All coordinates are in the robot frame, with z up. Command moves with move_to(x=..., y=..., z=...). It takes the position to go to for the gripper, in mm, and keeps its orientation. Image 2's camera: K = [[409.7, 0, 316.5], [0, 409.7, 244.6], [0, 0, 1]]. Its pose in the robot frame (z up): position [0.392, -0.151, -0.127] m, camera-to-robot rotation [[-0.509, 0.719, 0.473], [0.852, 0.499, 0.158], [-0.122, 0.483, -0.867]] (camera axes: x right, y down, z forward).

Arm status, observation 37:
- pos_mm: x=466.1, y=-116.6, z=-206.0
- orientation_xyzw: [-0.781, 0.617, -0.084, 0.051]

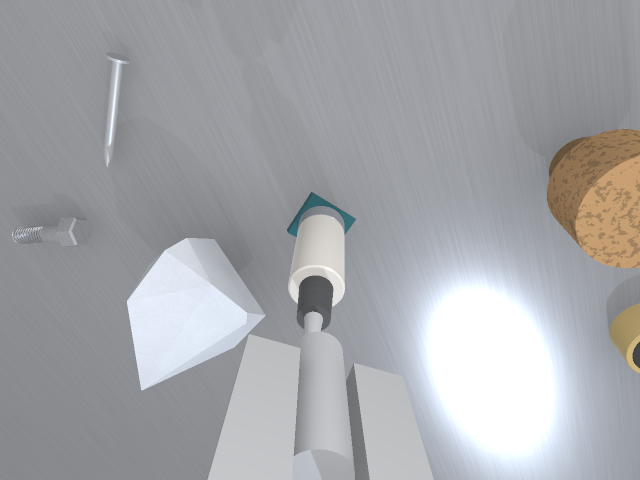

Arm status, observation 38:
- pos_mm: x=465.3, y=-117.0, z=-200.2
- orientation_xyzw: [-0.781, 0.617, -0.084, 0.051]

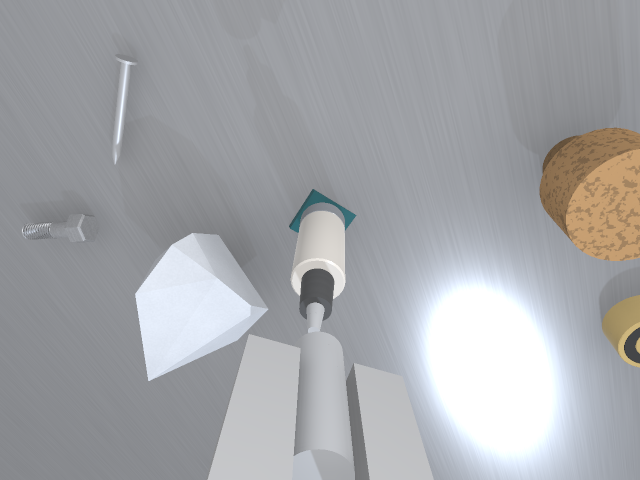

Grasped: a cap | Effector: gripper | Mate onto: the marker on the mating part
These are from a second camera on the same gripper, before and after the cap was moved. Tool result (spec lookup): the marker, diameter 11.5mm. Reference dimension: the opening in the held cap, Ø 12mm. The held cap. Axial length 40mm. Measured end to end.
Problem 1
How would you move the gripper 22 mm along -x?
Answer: move_to(x=443.3, y=-117.0, z=-200.2)
